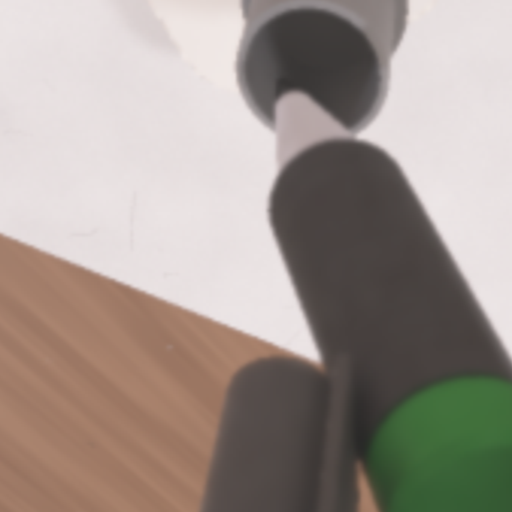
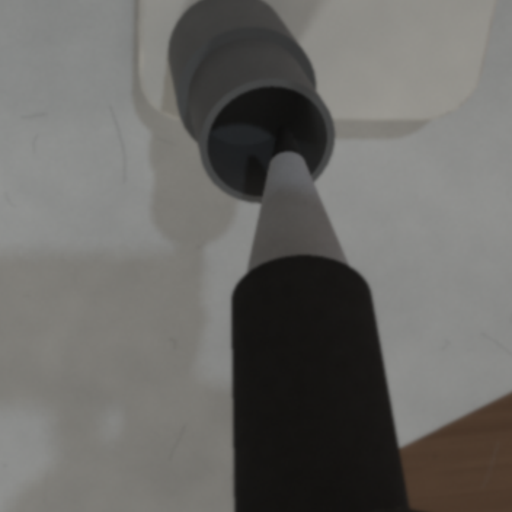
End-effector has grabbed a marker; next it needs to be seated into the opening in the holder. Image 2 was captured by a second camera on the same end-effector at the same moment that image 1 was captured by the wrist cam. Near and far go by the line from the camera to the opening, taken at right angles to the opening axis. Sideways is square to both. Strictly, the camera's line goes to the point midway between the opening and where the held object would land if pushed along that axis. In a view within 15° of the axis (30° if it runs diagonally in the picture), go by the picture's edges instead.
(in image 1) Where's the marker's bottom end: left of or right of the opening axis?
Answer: Left
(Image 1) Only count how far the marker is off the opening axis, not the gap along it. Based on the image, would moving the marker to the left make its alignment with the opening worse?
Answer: Yes
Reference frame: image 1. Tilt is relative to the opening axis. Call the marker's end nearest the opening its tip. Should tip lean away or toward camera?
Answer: toward
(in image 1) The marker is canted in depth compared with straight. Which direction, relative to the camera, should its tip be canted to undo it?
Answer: Toward the camera
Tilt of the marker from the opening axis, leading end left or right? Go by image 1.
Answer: Left
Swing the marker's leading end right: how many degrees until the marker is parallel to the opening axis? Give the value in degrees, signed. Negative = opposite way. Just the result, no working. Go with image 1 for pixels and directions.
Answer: +15
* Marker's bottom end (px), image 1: [281, 83]
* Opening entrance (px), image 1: [312, 74]
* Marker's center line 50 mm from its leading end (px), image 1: [369, 268]
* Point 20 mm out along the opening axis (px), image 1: [300, 144]
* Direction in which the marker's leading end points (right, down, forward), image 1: [-0.29, -0.61, 0.74]
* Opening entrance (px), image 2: [266, 143]
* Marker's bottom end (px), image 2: [283, 128]
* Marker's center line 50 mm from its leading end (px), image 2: [309, 402]
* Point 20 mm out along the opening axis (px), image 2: [290, 198]
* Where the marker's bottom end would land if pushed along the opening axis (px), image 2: [280, 121]
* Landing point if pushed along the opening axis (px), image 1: [283, 74]
